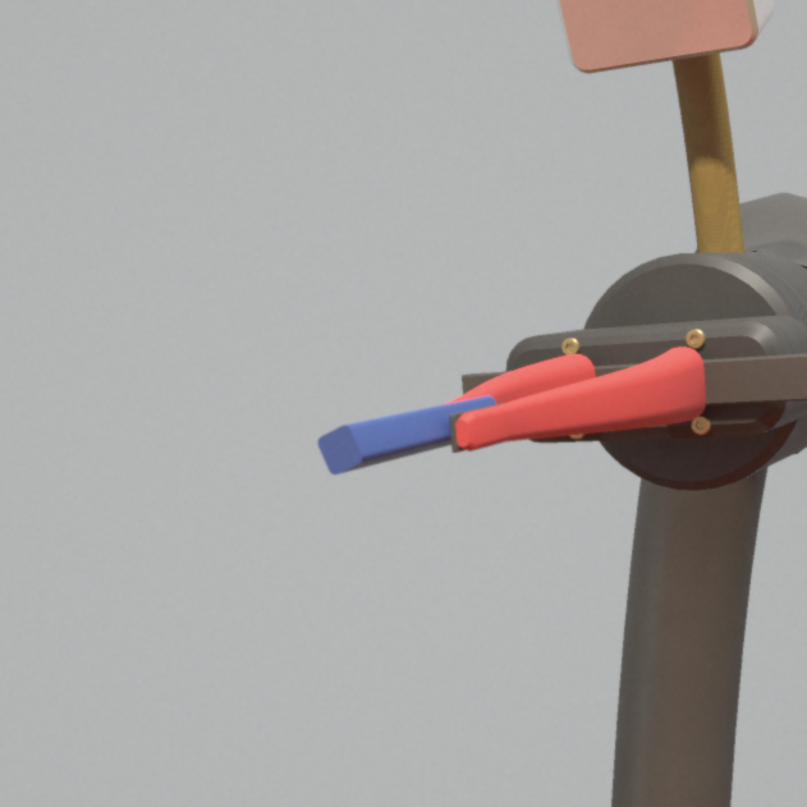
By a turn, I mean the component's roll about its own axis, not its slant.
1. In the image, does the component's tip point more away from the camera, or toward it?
toward
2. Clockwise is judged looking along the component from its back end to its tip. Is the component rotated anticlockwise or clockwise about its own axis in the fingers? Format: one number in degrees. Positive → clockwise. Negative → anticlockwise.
21.8
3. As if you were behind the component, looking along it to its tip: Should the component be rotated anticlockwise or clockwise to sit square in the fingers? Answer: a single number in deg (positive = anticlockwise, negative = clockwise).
21.8
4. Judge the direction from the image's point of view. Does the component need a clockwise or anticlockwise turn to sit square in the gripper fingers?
clockwise
